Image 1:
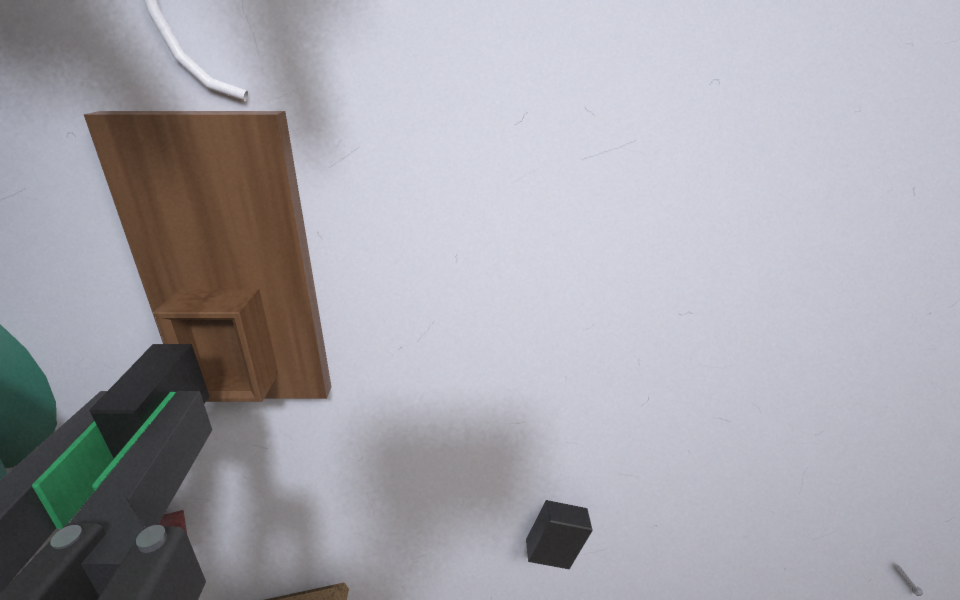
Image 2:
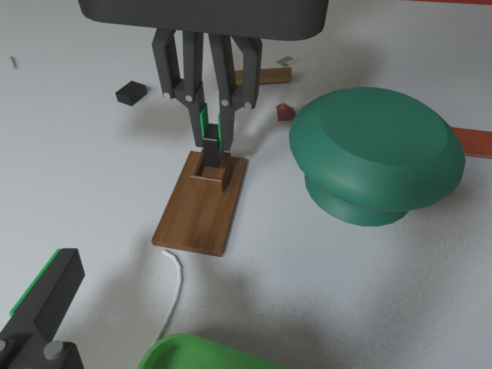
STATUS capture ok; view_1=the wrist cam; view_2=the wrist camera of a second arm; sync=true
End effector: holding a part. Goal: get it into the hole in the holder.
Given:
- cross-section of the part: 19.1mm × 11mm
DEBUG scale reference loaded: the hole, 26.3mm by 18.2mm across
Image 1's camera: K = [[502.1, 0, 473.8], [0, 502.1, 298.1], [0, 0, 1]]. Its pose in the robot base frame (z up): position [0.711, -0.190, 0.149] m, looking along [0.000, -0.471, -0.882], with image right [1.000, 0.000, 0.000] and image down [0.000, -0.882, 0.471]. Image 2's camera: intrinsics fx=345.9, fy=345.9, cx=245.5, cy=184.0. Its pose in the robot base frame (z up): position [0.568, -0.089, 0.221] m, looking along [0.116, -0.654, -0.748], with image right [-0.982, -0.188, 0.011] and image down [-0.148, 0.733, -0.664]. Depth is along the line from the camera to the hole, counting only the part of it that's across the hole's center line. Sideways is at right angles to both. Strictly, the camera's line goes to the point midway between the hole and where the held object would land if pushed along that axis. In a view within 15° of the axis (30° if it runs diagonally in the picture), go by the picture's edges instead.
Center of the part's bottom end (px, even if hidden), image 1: (183, 369)
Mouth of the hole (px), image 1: (209, 360)
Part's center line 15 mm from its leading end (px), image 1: (154, 405)
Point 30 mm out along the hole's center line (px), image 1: (154, 428)
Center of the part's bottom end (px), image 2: (214, 159)
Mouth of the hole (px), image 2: (211, 164)
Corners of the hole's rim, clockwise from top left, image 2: (204, 151), (226, 154), (218, 177), (195, 174)
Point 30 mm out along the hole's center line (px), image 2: (208, 135)
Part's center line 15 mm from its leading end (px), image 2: (213, 144)
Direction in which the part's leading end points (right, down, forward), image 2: [-0.02, 0.69, 0.73]
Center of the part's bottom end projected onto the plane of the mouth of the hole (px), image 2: (215, 166)
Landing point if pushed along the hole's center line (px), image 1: (195, 355)

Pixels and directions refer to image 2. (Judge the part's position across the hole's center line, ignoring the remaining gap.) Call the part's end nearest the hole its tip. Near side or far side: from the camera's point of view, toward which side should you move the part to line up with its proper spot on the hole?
Far side

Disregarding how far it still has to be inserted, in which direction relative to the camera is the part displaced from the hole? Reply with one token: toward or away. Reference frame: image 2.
toward

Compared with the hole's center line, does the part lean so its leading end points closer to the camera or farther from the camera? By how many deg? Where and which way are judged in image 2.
1.8° closer

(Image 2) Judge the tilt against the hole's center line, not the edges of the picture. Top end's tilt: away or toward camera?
away

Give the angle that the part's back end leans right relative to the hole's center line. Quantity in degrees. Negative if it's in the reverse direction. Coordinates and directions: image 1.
1.3

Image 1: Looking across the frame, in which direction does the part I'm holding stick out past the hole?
To the left.

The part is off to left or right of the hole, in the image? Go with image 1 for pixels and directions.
Left
